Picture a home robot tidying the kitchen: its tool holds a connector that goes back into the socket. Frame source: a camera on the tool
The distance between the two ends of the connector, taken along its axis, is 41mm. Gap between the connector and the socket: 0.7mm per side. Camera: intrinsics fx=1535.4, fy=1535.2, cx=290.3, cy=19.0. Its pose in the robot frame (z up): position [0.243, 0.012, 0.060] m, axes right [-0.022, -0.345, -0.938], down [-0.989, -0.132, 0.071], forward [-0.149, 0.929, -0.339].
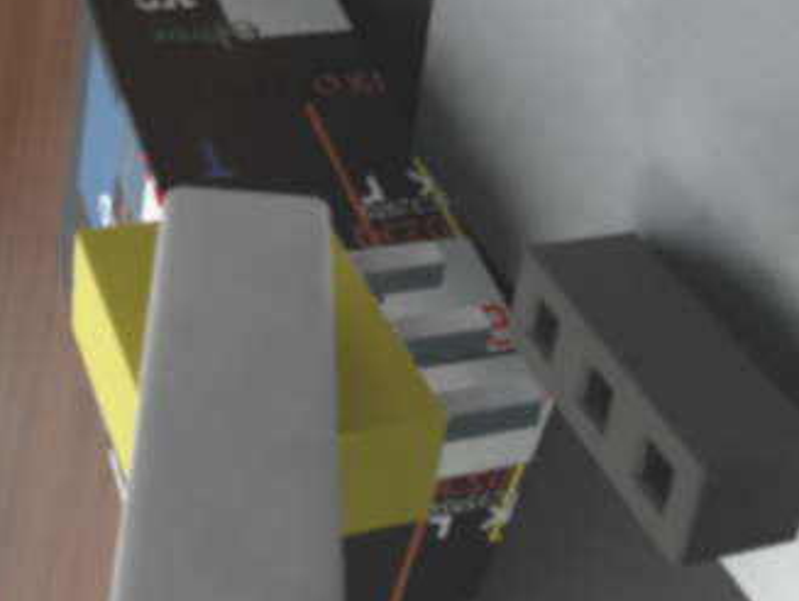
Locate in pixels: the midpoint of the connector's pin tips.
[482, 329]

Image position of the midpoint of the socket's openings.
[593, 395]

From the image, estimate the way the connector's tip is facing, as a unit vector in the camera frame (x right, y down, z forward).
[0.94, -0.07, 0.34]

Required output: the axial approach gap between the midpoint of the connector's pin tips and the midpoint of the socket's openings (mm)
10 mm

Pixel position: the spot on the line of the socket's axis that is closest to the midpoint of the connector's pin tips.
[513, 409]

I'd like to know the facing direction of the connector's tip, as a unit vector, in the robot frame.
[0.00, 0.00, -1.00]

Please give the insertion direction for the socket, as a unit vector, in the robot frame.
[0.00, 0.00, -1.00]

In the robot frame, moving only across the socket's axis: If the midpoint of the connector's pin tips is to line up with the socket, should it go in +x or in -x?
-x

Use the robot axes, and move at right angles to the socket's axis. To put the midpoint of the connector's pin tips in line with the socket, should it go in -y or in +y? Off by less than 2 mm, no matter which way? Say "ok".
-y

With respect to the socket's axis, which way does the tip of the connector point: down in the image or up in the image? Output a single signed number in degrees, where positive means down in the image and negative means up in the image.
0

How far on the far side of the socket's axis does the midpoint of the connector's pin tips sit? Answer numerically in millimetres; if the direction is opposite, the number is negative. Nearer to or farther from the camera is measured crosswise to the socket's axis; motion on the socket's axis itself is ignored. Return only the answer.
4

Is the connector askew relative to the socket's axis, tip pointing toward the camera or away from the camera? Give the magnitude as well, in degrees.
0 deg

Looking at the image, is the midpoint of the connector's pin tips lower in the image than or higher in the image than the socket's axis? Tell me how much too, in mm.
higher, 9 mm
